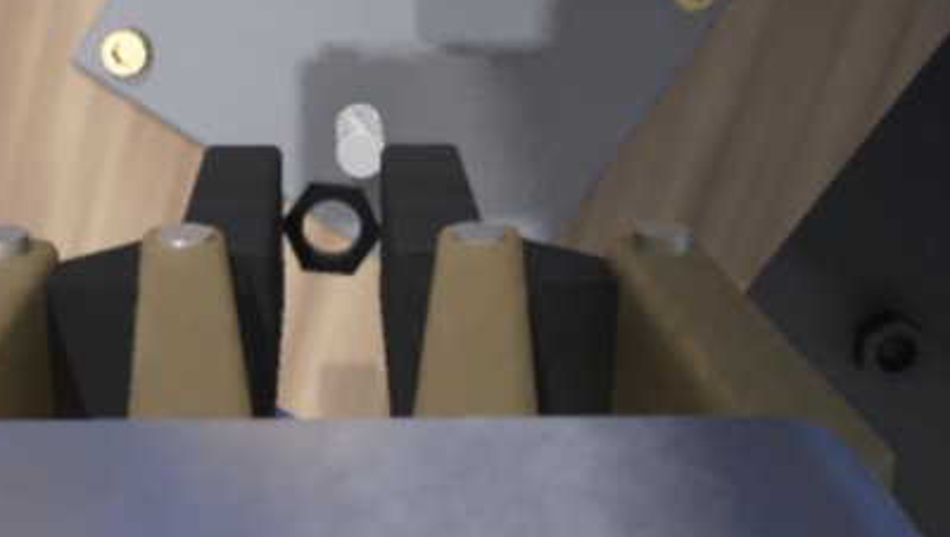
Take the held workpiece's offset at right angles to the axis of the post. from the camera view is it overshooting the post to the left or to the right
to the left

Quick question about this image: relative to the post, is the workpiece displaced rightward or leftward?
It's displaced leftward.

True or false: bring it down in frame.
False

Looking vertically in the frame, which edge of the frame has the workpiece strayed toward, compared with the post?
The bottom edge

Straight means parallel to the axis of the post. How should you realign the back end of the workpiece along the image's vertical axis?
Tilt it down
